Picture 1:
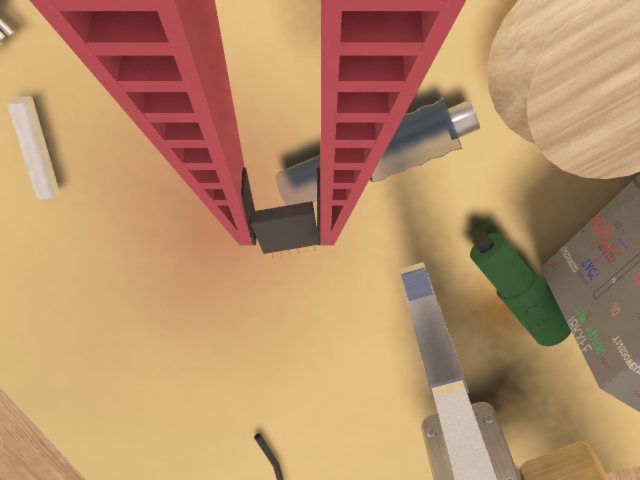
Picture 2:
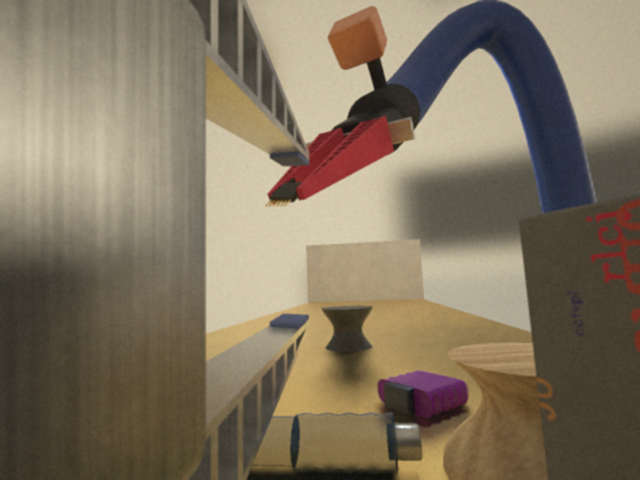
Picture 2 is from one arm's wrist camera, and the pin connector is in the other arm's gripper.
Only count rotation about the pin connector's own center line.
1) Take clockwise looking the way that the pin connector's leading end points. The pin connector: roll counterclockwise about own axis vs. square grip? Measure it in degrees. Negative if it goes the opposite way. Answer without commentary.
+9
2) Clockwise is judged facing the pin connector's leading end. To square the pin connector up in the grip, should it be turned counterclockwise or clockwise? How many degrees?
counterclockwise, 9°
